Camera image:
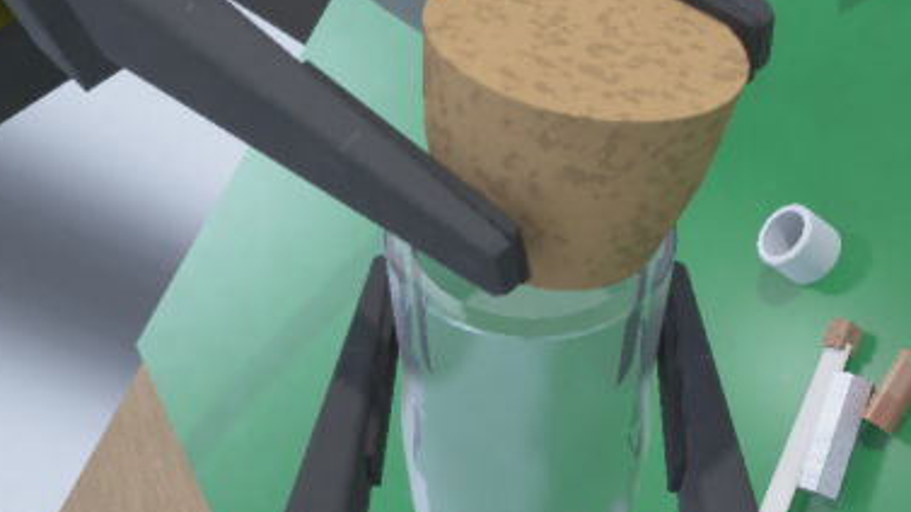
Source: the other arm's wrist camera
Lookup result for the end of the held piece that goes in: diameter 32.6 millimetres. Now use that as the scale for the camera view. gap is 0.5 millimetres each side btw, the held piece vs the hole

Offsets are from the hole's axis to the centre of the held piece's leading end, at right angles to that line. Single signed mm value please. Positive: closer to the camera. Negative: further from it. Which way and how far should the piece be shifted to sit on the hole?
-9
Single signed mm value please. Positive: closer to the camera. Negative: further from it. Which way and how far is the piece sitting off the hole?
9
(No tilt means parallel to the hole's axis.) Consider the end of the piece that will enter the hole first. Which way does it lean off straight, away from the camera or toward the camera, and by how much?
Toward the camera, 8.6°
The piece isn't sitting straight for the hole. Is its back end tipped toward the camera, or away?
Away
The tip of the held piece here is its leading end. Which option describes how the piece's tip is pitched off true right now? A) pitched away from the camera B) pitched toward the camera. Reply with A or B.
B
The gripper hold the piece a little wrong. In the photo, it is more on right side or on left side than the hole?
Right side
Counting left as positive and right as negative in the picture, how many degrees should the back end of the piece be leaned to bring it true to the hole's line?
7.1°
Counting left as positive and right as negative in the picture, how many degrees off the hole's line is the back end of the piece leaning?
-7.1°
